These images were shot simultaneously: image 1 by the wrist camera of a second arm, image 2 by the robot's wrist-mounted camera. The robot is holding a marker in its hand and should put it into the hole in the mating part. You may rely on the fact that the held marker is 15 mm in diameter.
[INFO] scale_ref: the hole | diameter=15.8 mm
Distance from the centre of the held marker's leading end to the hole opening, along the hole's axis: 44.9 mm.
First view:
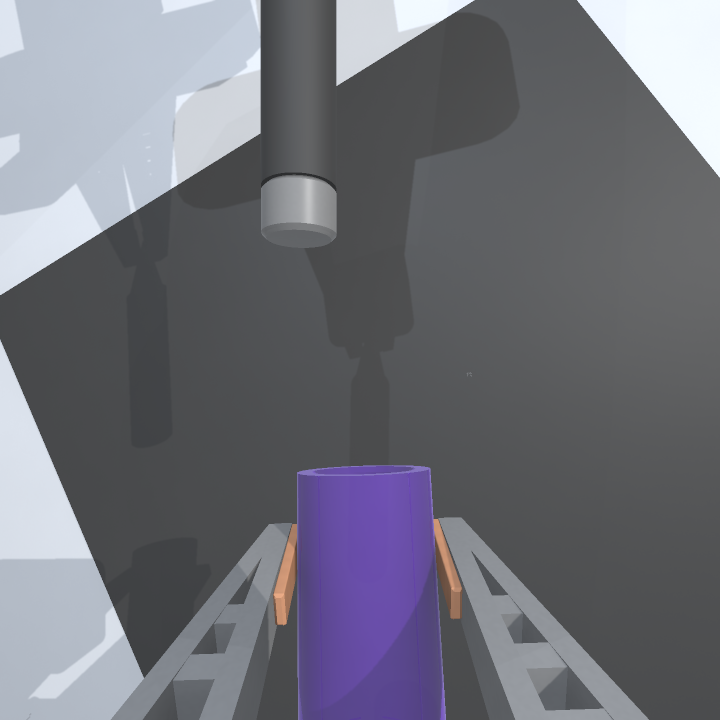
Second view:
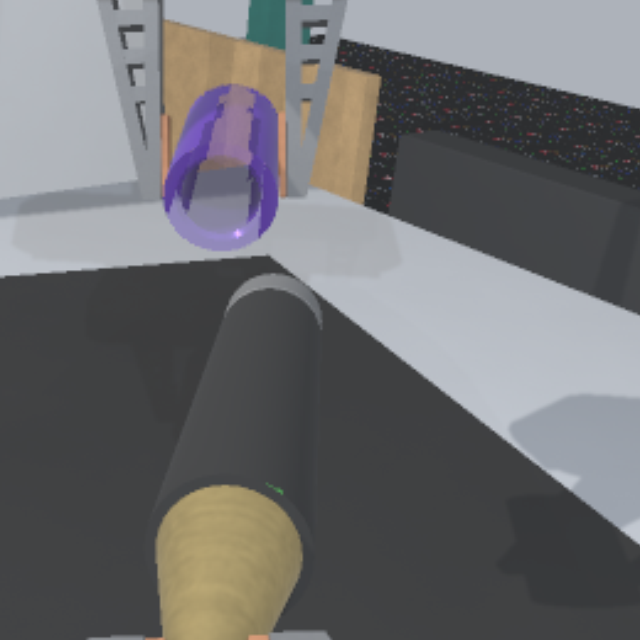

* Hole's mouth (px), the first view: (363, 469)
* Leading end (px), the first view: (299, 239)
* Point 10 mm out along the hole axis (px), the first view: (361, 411)
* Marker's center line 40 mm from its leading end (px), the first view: (298, 38)
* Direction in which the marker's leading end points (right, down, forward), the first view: [0.00, 1.00, 0.01]
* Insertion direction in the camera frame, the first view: [0.03, 0.98, -0.19]
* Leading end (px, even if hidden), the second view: (274, 318)
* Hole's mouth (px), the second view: (220, 198)
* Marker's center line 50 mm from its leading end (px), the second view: (249, 443)
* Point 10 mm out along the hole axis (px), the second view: (216, 217)
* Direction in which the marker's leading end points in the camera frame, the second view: [0.13, -0.23, 0.96]
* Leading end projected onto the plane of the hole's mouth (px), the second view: (278, 213)
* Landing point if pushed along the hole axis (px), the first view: (300, 470)
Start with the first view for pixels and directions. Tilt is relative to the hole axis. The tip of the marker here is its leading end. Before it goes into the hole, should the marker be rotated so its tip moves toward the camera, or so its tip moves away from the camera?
It should be rotated so its tip moves toward the camera.
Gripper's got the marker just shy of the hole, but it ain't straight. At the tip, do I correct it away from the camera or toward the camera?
Toward
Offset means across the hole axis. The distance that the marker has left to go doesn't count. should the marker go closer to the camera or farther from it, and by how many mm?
closer to the camera, 4 mm
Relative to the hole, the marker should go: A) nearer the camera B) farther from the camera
A
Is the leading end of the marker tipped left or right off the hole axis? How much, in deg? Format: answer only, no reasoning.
Left, 1°
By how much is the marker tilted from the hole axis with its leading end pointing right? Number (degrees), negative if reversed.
-1
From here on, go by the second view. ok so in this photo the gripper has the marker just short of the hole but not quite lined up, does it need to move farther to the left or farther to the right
farther to the left
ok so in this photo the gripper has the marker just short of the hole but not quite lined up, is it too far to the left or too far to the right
too far to the right
